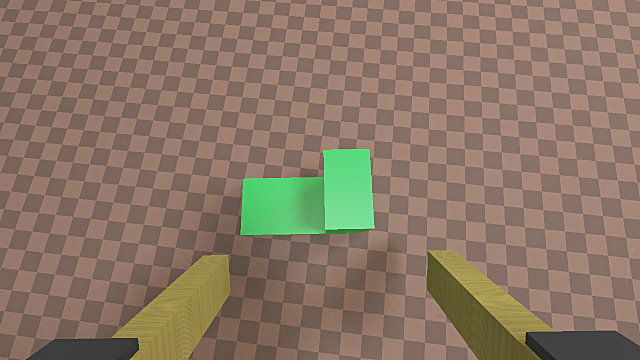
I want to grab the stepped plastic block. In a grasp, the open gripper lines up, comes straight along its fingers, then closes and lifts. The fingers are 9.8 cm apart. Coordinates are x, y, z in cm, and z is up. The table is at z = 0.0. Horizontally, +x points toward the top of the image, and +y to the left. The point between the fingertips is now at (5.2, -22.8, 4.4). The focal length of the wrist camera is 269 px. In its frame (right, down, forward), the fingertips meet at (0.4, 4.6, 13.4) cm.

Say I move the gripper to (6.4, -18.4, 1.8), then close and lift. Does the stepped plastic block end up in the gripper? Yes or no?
No

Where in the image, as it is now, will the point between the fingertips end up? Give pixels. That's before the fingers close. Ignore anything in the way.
(254, 246)

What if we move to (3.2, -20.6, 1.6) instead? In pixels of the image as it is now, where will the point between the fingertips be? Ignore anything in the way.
(289, 303)

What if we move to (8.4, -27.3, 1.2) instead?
(397, 213)

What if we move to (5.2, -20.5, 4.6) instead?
(279, 271)

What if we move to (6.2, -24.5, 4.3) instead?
(359, 250)

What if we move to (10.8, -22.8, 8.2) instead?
(326, 138)

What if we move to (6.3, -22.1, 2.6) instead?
(314, 248)
